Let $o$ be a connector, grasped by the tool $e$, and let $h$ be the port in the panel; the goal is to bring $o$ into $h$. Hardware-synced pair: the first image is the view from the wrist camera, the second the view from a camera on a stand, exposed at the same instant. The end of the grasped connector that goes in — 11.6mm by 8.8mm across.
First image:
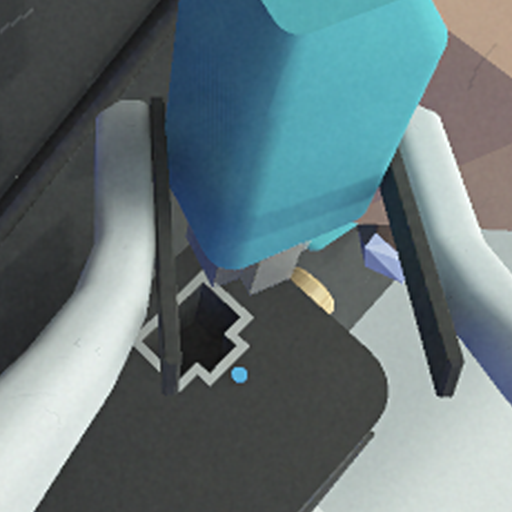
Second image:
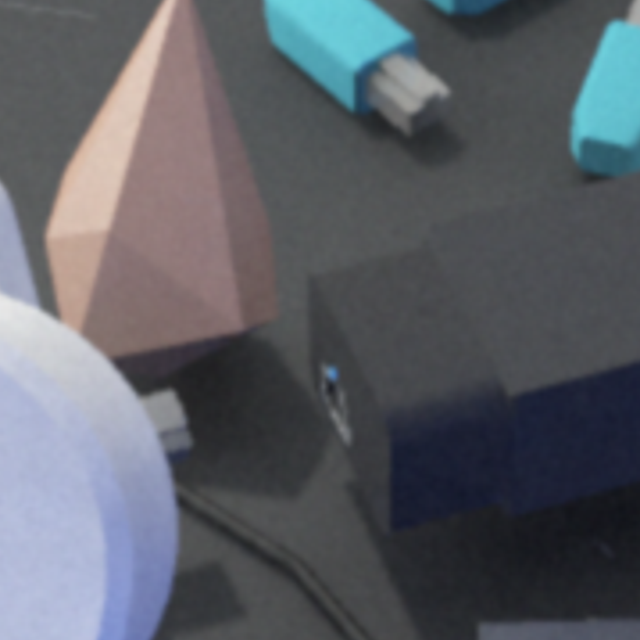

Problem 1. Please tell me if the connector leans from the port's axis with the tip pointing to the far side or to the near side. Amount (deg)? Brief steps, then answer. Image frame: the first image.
If it were straight, the connector would be seen about 24° from end-on
It's seen about 24° from end-on
Its tail end leans 24 - 24 = 0°
Final answer: 0 deg
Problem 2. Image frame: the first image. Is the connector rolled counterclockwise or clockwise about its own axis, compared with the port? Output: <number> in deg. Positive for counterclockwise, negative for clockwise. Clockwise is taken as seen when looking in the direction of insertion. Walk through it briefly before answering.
Across its tip, its midline runs from (198,263) to (292,224)
Matched to the port, that would run from (210,278) to (280,210)
So it's rolled about 20° clockwise
Final answer: -20
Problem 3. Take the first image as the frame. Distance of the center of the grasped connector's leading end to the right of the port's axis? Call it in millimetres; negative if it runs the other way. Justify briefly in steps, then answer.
Tip at (246,243), port at (191,329)
Gap along the axis ≈ 29.4 mm
Pushed straight in, it lands at (220,332)
Its miss has a component of 28.9 px right
Scale that way ≈ 7.66 px/mm
Offset = 28.9 / 7.66 = 3.8 mm
Final answer: 3.8
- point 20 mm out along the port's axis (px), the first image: (204,272)
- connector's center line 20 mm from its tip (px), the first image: (269,159)
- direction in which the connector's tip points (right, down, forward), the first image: [0.00, 0.55, 0.84]
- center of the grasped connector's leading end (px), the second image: (182,424)
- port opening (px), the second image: (335,404)
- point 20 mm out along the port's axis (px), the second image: (234,431)
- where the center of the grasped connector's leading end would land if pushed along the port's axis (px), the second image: (330,384)
